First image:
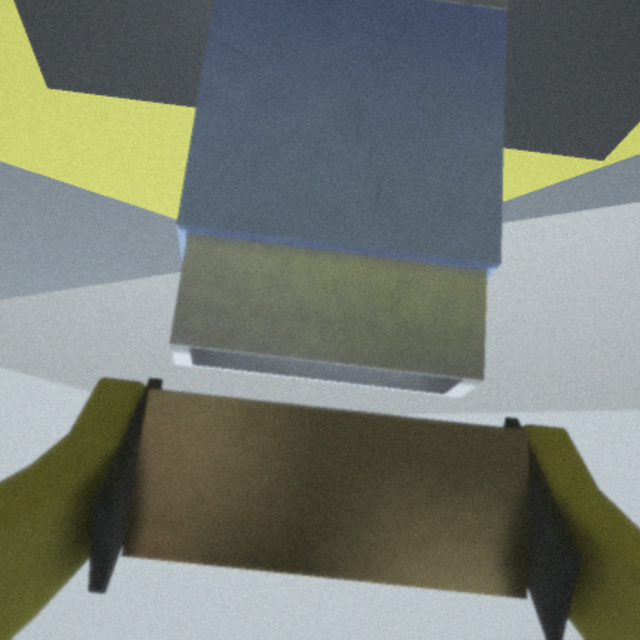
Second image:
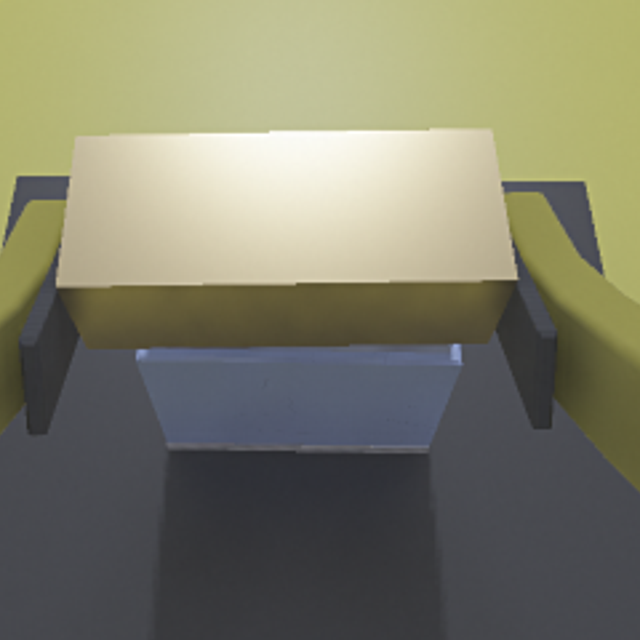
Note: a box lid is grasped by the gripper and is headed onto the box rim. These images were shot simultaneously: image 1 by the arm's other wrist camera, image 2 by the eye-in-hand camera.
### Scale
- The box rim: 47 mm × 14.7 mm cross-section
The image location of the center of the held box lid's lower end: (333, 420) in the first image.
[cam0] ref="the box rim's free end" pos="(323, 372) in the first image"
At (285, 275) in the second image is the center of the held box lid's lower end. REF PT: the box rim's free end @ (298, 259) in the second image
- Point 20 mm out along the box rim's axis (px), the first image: (310, 506)
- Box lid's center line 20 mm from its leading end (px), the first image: (321, 566)
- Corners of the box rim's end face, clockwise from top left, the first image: (169, 343), (484, 380), (460, 397), (174, 364)
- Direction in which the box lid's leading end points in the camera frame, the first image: [0.10, -0.92, 0.38]
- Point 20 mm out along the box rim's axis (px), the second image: (299, 194)
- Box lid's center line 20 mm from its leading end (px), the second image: (284, 209)
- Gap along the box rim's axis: 8 mm
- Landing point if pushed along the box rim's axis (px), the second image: (286, 298)
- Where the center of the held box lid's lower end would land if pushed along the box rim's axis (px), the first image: (338, 365)
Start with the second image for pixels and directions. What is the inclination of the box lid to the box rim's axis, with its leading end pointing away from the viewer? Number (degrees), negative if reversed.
1
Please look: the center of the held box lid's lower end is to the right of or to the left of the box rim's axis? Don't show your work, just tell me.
Left
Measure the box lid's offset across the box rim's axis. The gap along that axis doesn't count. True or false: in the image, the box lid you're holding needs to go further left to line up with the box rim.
False
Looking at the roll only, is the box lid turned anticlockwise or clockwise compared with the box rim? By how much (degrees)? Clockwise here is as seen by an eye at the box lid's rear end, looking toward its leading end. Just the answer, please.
Anticlockwise, 2°
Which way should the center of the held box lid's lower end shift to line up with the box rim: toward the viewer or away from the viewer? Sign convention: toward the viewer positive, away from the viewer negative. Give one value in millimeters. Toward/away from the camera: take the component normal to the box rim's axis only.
-6
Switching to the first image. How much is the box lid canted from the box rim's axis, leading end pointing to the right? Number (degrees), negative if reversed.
0
